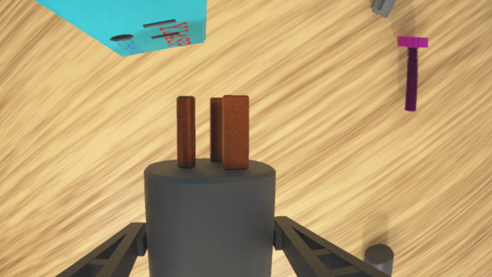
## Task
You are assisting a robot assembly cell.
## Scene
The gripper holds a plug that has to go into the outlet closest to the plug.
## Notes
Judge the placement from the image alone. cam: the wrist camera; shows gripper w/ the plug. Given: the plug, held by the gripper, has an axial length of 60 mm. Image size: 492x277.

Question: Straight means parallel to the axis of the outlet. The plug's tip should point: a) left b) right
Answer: a
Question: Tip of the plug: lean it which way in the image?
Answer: Left
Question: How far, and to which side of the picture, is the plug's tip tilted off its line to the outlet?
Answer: 9° to the right
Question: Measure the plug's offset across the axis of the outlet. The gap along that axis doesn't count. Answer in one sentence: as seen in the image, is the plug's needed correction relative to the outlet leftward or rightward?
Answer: Its needed correction is leftward.
